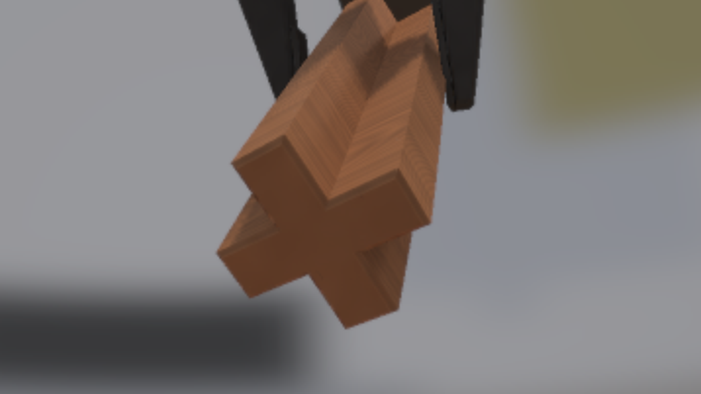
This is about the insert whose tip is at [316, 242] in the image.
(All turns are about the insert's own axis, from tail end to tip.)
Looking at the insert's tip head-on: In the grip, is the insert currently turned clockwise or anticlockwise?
anticlockwise

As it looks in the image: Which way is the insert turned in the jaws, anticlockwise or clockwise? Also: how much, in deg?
18° anticlockwise

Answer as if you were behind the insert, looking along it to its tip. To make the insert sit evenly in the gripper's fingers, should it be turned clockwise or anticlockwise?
anticlockwise
